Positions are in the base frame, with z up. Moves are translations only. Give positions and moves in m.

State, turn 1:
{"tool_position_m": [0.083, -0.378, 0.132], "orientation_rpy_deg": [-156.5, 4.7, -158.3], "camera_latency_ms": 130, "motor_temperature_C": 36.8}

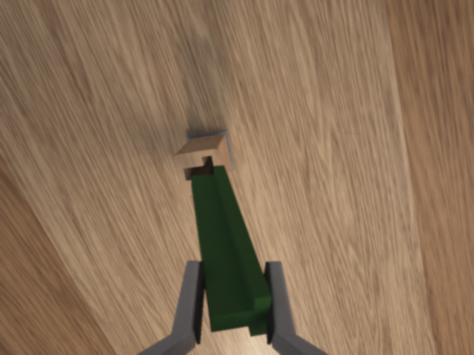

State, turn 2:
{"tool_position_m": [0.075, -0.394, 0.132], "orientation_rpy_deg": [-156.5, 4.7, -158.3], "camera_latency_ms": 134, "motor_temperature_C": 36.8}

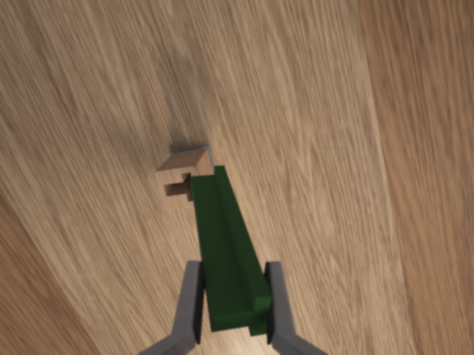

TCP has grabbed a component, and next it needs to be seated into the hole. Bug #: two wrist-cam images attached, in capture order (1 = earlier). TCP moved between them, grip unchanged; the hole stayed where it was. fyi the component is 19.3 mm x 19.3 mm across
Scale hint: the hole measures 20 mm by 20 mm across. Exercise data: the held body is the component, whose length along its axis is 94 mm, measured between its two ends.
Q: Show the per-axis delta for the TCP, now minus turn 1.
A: [-0.008, -0.016, 0.000]
